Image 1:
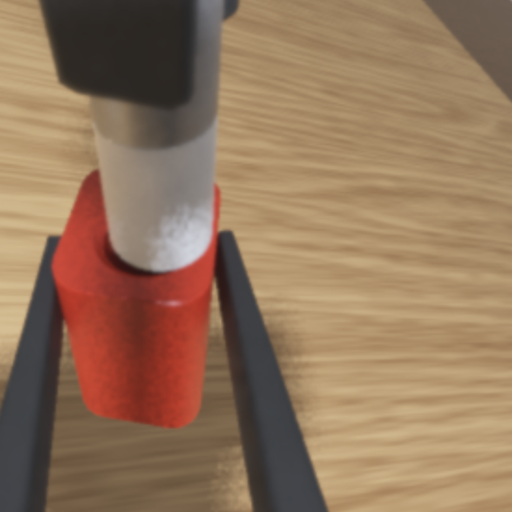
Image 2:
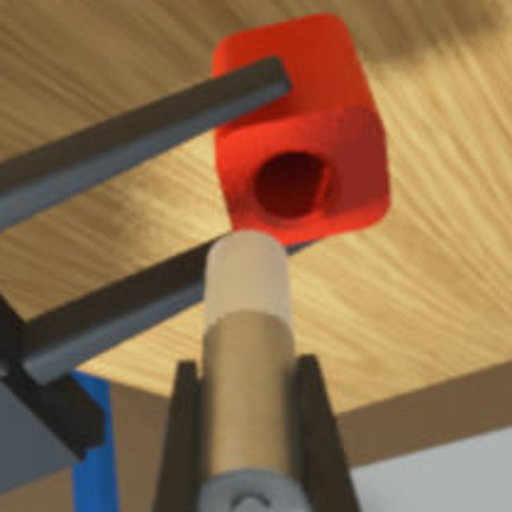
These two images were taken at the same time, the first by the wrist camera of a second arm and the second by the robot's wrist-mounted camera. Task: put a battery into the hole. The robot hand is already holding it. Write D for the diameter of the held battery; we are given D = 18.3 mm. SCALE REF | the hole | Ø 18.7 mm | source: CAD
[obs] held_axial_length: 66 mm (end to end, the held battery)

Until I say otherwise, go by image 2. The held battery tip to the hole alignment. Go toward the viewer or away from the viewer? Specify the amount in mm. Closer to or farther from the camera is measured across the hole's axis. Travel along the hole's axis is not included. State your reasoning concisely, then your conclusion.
Image 2: tip at x=247, y=263, hole at x=293, y=190
Image 1: tip at x=160, y=230, hole at x=145, y=236
Let g be the gap along the axis, d the offset away from image 2's camera, and s the offset to the right in image 2
s ≈ -12.2 mm
In image 2 it looks 14.2 mm out along the axis: 0.53 g + 0.85 d + 0.06 s = 14.2
In image 1 it looks 0.9 mm out along the axis: 0.66 g - 0.23 d + 0.72 s = 0.9
Solving: g = 17.1 mm, d = 6.9 mm
So: Toward, 6.9 mm
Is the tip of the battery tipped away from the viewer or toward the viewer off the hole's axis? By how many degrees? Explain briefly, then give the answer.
Tip at x=247, y=263
50 mm back along its center line: x=249, y=433
If it were straight, that would be at x=257, y=435
The difference has a component of 2.7 px toward the viewer
At about 3.71 px/mm, that's 2.7 / 3.71 = 0.7 mm
Its tail end leans asin(0.7 / 50) = 1° that way, so its tip points away from the viewer
So: Away, 1 deg
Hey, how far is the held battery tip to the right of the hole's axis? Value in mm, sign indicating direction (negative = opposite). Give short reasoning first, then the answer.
Tip at x=247, y=263, hole at x=293, y=190
Gap along the axis ≈ 17.0 mm
Pushed straight in, it lands at x=245, y=220
Its miss has a component of 51.3 px to the left
Scale that way ≈ 4.19 px/mm
Offset = 51.3 / 4.19 = 12.2 mm
So: -12.2
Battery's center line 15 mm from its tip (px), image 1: x=157, y=169
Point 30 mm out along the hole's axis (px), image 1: x=140, y=126
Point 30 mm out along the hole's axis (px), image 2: x=305, y=268
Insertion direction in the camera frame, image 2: [-0.01, -0.66, 0.75]
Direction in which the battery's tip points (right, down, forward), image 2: [0.01, -0.66, 0.75]
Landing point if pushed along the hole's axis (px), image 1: x=161, y=287
